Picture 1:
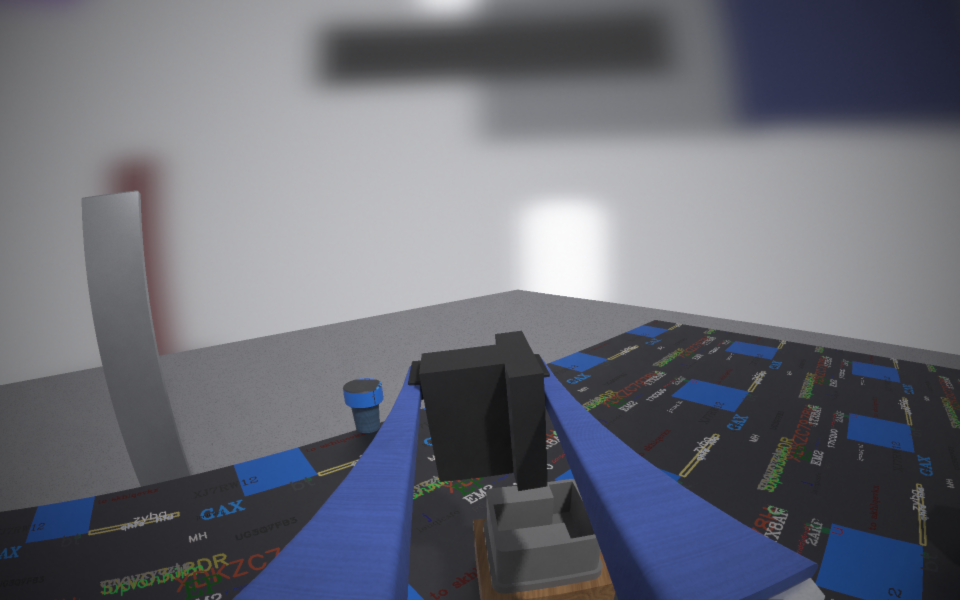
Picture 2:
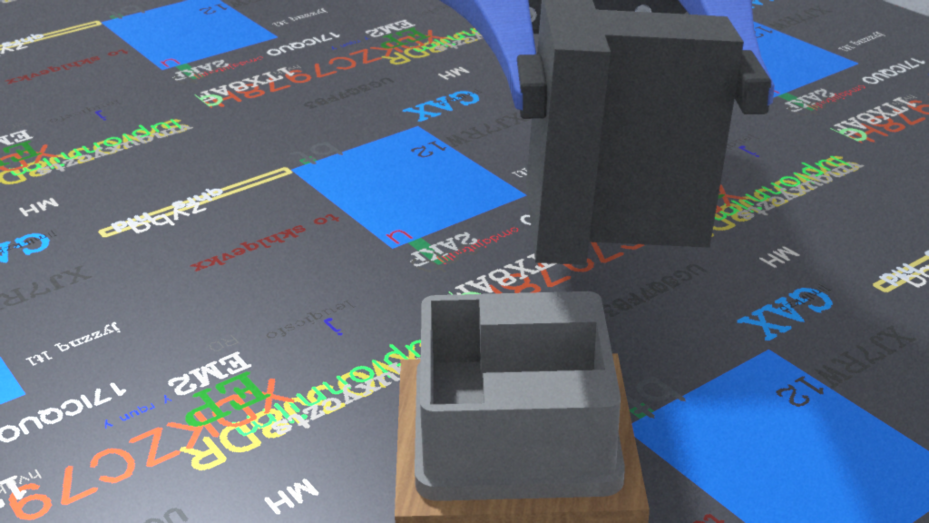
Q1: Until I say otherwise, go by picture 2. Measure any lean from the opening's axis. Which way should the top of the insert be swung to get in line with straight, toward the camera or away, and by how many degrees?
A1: Toward the camera, 6°
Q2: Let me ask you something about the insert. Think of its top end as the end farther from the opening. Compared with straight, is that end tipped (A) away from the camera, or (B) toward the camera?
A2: A
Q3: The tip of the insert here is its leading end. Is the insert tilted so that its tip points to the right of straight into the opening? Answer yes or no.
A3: no
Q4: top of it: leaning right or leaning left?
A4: right
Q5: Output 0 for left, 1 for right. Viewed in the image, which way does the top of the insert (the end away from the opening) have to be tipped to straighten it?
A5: 0
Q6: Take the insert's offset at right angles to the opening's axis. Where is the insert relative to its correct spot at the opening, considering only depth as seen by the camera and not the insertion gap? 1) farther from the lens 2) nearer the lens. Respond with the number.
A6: 1
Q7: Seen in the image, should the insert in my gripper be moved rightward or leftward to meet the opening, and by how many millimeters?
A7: Leftward, 22.1 mm
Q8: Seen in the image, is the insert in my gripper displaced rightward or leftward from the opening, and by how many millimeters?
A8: Rightward, 22.1 mm
